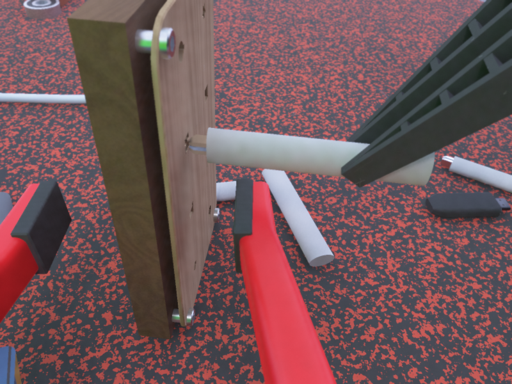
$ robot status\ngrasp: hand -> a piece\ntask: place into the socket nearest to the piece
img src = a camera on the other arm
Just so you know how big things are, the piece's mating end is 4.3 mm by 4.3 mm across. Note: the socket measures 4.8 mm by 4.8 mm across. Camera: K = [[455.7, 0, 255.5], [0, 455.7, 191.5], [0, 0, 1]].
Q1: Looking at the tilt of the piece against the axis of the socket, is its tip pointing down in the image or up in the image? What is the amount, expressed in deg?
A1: 0 degrees
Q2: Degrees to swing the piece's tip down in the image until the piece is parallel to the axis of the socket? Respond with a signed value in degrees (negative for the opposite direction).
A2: 0
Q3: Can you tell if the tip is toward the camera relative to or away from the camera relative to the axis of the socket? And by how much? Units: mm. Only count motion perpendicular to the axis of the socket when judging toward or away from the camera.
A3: 0 mm
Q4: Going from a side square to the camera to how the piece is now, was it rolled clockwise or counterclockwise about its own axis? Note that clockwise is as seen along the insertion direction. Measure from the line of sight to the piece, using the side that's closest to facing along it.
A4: Counterclockwise
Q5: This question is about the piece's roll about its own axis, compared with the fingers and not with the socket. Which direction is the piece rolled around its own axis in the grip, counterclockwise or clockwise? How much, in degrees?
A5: Hard to tell from this view: somewhere between 24 degrees clockwise and 10 degrees counterclockwise. I'd look again from closer, or from another side.
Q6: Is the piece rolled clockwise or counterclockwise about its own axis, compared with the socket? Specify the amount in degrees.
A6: Can't tell exactly from this view: somewhere between 7 degrees clockwise and 27 degrees counterclockwise. A closer look or another angle would help.
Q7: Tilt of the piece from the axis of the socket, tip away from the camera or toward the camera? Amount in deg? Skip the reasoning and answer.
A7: 0 degrees
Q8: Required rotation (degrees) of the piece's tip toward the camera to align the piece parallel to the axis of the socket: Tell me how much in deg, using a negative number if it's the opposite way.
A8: 0
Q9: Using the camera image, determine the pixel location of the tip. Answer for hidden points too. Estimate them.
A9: (190, 143)
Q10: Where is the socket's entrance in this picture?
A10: (187, 142)
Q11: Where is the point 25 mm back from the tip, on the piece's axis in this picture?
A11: (271, 152)
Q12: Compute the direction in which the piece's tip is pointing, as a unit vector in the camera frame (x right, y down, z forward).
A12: [-0.99, -0.11, 0.06]
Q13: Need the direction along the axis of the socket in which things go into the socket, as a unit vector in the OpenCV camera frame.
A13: [-0.99, -0.11, 0.05]
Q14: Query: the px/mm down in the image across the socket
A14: 3.3
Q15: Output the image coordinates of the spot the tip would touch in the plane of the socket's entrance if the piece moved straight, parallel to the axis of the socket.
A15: (187, 143)
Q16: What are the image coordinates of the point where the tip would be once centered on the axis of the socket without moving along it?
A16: (190, 142)
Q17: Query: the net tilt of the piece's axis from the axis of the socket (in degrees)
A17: 0
